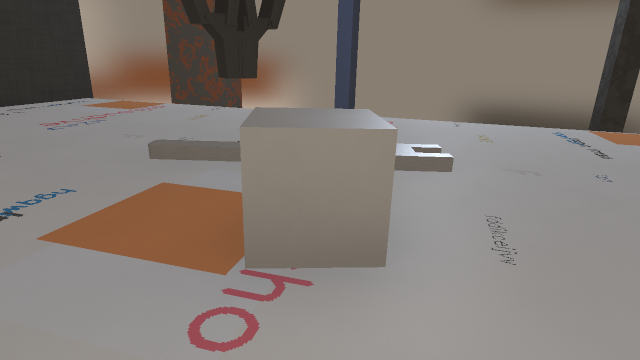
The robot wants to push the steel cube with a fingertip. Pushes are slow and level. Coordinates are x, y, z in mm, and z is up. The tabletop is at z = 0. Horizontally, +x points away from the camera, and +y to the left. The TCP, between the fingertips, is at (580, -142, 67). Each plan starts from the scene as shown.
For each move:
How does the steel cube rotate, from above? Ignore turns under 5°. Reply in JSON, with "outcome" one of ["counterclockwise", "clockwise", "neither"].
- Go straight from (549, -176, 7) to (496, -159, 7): {"outcome": "counterclockwise"}
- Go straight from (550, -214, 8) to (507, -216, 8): {"outcome": "clockwise"}
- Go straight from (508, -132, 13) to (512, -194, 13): {"outcome": "clockwise"}
